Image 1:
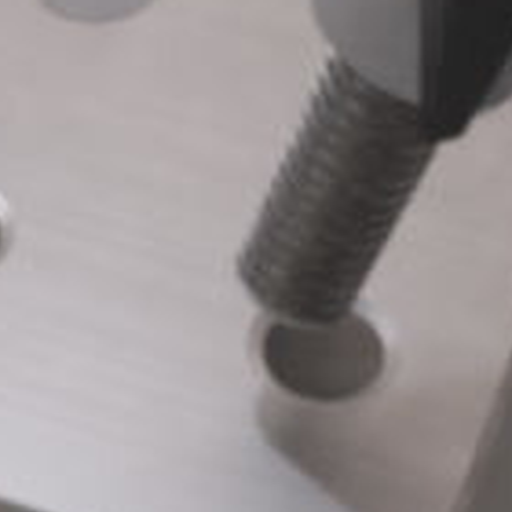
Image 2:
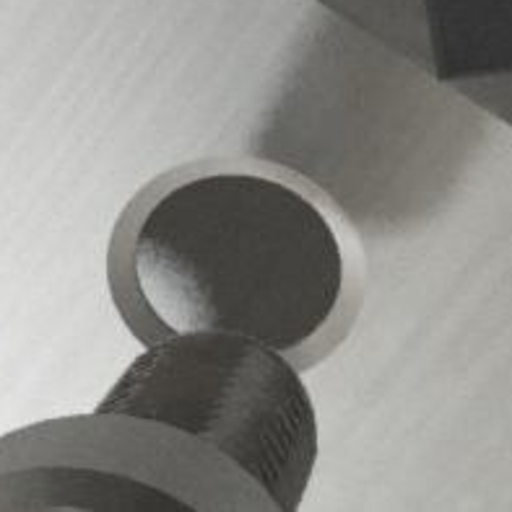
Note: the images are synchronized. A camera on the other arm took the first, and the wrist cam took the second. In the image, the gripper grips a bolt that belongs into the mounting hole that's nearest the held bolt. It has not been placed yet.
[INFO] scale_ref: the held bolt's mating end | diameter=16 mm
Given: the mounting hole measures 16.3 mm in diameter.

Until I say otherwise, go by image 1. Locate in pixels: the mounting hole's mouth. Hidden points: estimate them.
x=323, y=347
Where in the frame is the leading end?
x=293, y=283
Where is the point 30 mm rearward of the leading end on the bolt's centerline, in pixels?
x=386, y=97
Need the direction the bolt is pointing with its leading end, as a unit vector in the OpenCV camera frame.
[-0.29, 0.57, 0.77]
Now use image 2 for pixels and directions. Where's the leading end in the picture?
x=212, y=431
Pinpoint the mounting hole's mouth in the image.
x=236, y=272
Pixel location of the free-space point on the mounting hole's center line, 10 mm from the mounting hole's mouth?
x=215, y=340
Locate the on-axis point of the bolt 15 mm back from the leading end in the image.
x=175, y=495
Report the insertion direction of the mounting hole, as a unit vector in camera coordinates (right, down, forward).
[0.01, -0.32, 0.95]
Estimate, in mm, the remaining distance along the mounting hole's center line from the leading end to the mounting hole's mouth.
14.3 mm
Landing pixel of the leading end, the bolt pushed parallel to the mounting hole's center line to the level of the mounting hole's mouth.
x=241, y=329
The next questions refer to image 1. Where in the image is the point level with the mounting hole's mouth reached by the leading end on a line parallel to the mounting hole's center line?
x=287, y=356
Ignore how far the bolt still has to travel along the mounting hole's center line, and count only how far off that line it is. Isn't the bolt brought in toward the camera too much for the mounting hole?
Yes
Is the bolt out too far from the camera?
No
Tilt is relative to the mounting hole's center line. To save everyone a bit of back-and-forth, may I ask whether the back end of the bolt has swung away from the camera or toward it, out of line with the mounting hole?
Away
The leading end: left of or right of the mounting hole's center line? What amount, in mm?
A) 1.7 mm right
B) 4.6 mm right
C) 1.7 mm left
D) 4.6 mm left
D
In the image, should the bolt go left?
No
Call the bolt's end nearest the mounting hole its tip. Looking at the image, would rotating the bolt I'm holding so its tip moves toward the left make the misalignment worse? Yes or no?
Yes
